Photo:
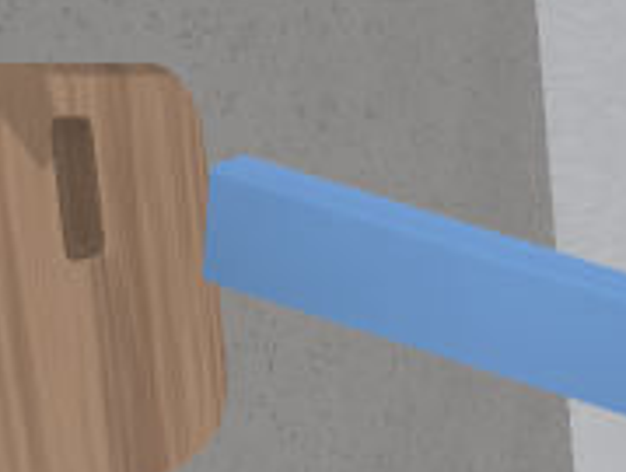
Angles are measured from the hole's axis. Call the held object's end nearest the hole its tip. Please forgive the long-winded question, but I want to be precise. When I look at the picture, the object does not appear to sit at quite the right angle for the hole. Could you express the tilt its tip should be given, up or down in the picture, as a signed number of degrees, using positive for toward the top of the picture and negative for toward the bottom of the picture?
-18°

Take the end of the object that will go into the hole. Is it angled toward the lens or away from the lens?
Away from the lens

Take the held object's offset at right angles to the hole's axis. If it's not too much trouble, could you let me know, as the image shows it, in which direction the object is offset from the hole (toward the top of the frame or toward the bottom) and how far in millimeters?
Toward the bottom of the frame, 3 mm

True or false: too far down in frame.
True

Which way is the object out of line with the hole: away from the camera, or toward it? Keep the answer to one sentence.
It is out of line away from the camera.

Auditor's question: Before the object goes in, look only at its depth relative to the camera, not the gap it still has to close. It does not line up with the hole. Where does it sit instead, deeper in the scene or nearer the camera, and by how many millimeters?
Deeper in the scene, 1 mm

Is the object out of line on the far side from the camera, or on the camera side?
On the far side from the camera, 1 mm.

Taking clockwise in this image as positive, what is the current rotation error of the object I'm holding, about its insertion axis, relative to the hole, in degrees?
-12°

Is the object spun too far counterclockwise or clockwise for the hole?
Counterclockwise
